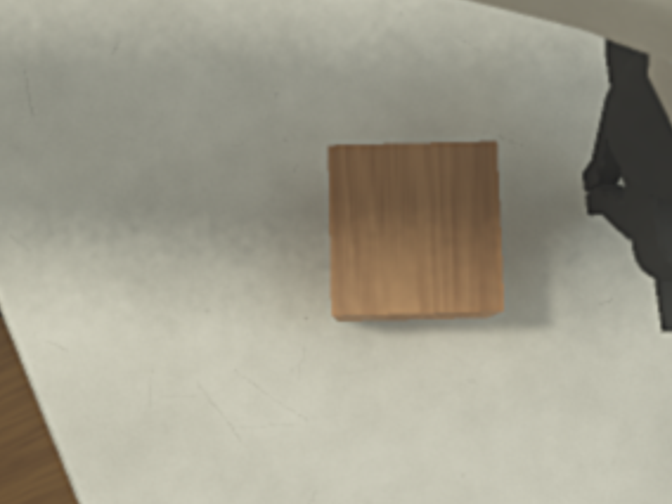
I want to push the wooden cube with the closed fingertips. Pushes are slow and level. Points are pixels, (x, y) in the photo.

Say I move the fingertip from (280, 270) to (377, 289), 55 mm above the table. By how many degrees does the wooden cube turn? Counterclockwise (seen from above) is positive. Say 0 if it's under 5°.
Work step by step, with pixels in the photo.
In the photo, it goes mostly right.
The center of mass is at (412, 236). Projected to the push's height, it's at (414, 229).
The push's line passes below the center of mass.
Pushing right, below the center of mass, turns it counterclockwise.
Answer: 19
